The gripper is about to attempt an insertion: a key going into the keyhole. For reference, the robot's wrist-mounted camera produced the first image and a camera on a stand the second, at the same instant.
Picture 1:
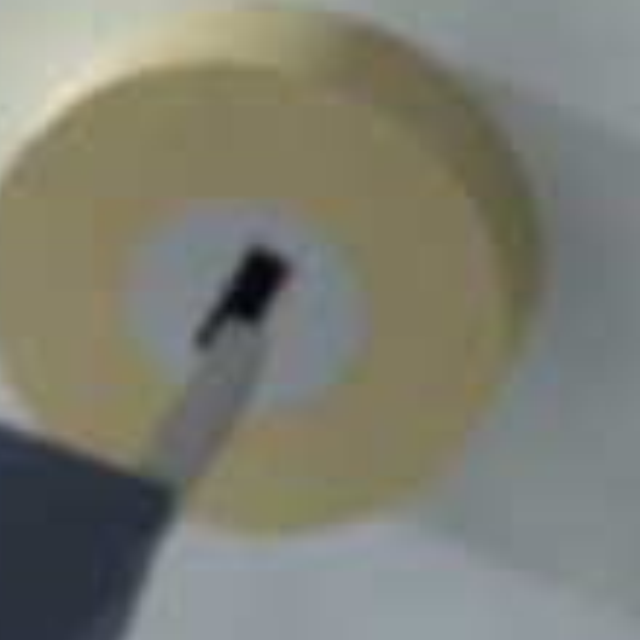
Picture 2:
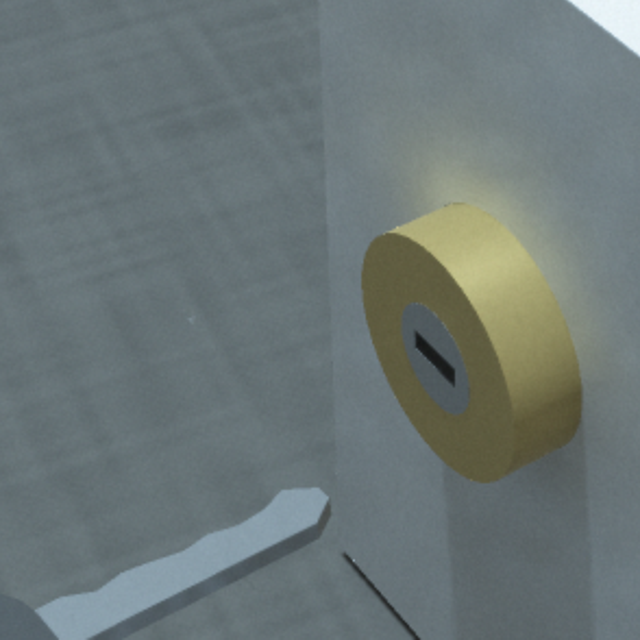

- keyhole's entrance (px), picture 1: [243, 304]
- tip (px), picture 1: [243, 357]
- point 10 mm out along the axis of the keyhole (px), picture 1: [190, 388]
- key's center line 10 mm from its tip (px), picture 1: [183, 454]
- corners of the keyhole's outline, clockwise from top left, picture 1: [252, 240], [297, 264], [234, 368], [190, 345]
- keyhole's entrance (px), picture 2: [435, 358]
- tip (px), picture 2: [325, 500]
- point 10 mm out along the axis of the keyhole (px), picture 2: [357, 395]
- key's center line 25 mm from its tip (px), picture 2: [107, 610]
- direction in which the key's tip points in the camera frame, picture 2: [0.82, -0.34, 0.46]
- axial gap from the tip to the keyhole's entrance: 20.1 mm
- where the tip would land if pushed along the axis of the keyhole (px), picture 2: [485, 420]
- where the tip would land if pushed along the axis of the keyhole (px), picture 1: [346, 190]

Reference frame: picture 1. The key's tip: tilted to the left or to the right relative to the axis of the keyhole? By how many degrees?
0°

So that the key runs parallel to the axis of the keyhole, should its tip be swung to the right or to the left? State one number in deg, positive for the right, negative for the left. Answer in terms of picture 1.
0

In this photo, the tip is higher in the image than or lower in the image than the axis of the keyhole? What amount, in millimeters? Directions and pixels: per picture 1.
higher, 7.0 mm

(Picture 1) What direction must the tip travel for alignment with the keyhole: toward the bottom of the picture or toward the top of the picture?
down

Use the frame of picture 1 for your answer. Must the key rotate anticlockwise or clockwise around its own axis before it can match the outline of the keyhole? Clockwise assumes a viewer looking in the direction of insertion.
clockwise

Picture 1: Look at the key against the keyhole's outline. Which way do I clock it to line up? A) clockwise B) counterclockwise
A

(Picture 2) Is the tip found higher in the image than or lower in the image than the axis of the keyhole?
lower

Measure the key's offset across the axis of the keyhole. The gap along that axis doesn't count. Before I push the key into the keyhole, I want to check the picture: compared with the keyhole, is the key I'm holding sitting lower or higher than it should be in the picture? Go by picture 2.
lower
